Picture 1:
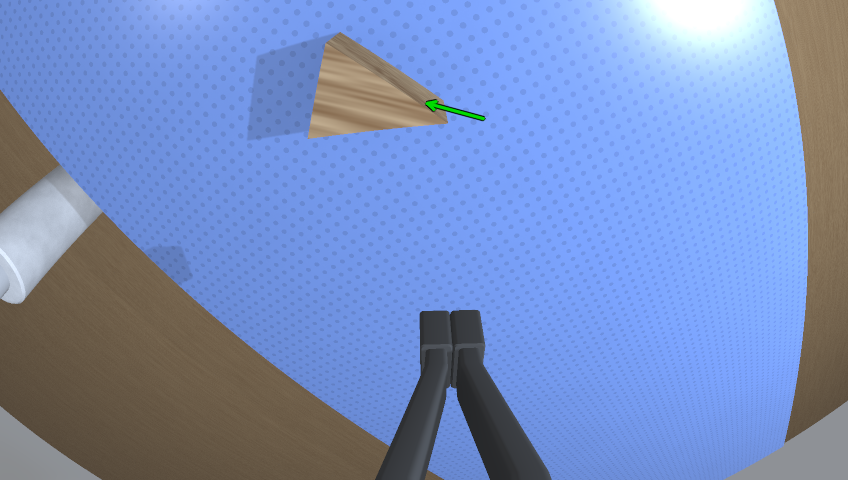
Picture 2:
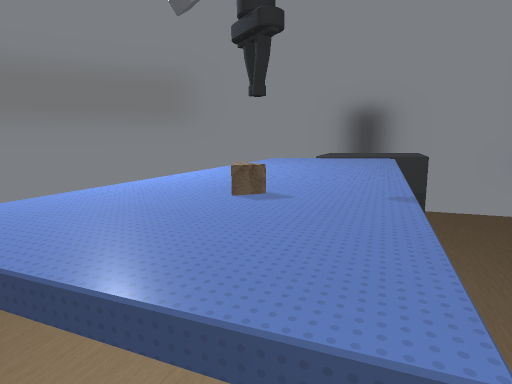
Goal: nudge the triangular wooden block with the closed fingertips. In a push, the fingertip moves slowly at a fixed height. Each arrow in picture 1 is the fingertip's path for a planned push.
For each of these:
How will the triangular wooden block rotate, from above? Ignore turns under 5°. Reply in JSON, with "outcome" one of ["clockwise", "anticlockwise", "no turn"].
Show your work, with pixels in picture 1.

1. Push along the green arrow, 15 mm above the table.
Center of mass: (364, 91)
Path: (483, 118) to (427, 103)
The line of the push goes through the center of mass.
That leaves almost no lever to turn it.
Answer: {"outcome": "no turn"}
